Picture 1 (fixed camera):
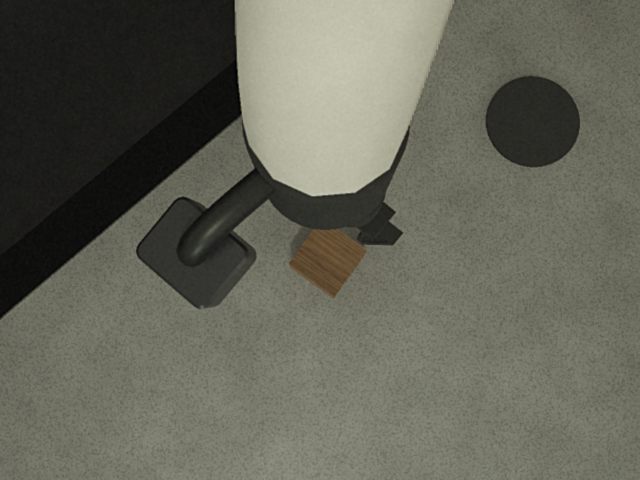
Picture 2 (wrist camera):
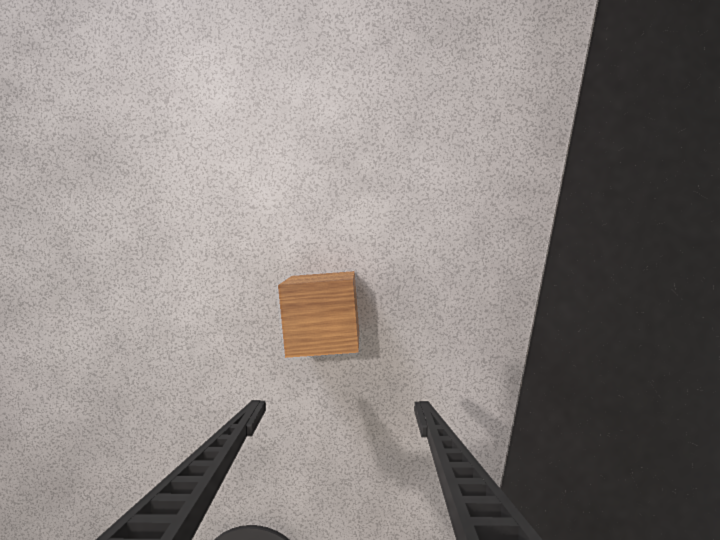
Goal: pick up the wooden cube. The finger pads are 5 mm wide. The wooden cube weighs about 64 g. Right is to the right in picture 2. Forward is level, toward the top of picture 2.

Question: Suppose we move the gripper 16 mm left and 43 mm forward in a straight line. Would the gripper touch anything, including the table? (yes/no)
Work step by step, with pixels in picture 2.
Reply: Path of the gripper's tip: (339, 405) to (300, 306)
Height above the table: 133 mm to 133 mm
Nothing is in the way.
Answer: no
